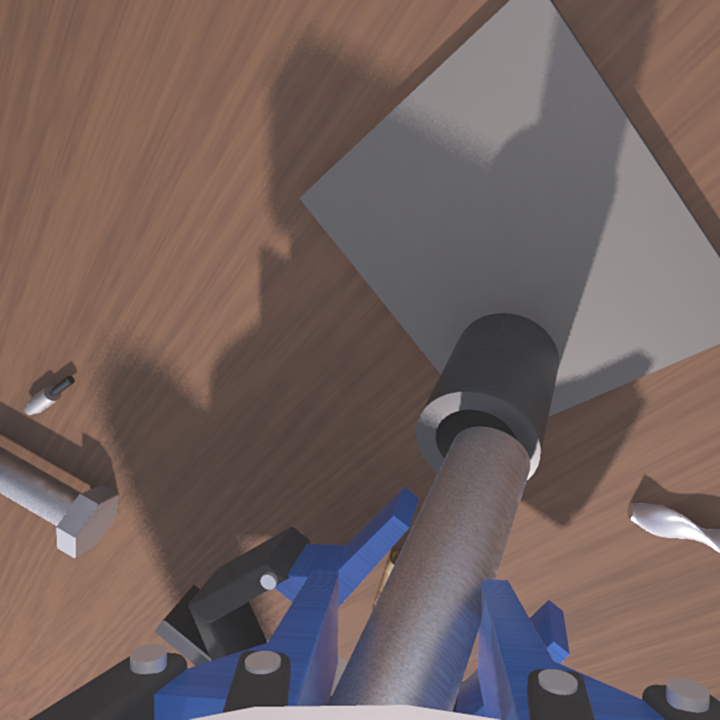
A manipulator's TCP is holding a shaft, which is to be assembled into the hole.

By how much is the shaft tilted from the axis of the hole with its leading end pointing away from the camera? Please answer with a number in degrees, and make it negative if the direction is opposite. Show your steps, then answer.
If it were straight, the shaft would be seen about 41° from end-on
It's seen about 47° from end-on
Its tail end leans 47 - 41 = 6° away from the camera, so its leading end points towards the camera
Final answer: -6

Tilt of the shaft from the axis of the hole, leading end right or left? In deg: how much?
3° right

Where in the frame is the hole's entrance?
(475, 444)

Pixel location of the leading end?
(490, 457)

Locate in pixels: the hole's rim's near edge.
(486, 412)

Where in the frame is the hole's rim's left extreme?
(436, 430)

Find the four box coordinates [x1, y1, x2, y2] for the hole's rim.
[435, 409, 518, 476]

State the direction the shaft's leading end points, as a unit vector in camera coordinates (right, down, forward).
[0.43, -0.57, 0.70]

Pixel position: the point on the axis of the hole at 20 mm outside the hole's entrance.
(455, 500)

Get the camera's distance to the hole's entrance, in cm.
14.7 cm

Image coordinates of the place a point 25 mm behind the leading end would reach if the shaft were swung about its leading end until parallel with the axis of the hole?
(466, 534)

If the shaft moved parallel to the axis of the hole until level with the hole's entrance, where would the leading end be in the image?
(492, 450)

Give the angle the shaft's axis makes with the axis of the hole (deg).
7
